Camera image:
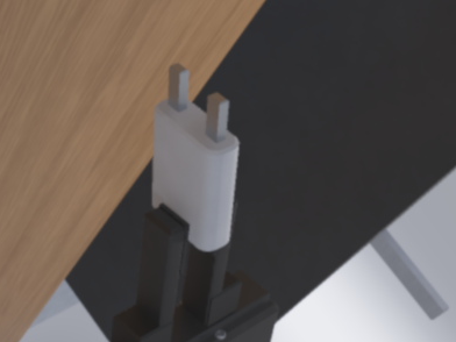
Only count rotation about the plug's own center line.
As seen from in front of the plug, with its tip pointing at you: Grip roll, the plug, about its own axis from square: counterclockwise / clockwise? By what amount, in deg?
clockwise, 5°

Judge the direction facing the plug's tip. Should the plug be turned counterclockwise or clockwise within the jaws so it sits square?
counterclockwise

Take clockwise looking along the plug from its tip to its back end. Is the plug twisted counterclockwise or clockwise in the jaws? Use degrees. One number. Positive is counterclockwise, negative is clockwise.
-5
